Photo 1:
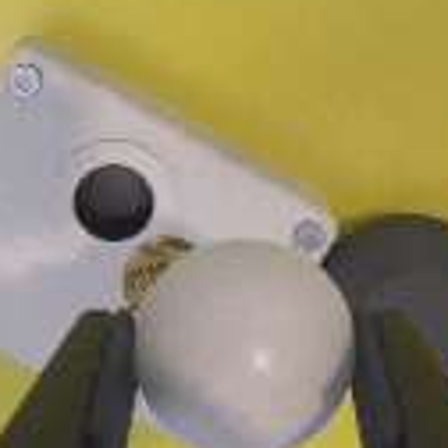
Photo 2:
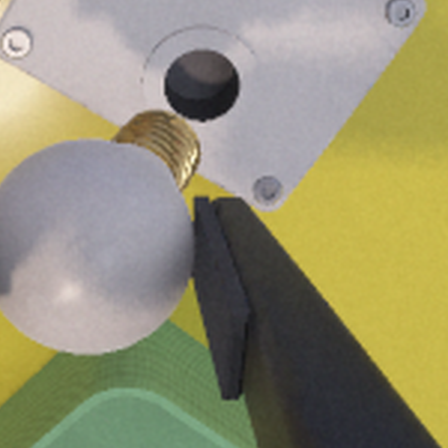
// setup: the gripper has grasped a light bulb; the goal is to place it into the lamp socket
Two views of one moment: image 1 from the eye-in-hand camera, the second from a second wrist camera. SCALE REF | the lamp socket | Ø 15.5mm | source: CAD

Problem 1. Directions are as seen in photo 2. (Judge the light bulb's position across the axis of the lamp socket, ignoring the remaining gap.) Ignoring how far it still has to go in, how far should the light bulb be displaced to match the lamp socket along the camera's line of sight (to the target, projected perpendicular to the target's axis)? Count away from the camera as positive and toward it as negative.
+2.0 mm
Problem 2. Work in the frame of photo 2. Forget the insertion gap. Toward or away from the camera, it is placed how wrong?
Too much toward the camera
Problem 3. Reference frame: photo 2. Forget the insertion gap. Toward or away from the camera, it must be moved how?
Away from the camera
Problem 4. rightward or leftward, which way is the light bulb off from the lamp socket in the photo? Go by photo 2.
leftward
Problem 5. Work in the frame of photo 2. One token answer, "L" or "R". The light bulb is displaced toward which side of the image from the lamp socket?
L
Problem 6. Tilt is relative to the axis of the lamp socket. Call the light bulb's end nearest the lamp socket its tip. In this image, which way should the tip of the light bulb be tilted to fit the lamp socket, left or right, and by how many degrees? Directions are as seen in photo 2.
Left, 19.6 degrees
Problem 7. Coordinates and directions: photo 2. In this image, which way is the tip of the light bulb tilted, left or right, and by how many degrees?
Right, 19.6 degrees
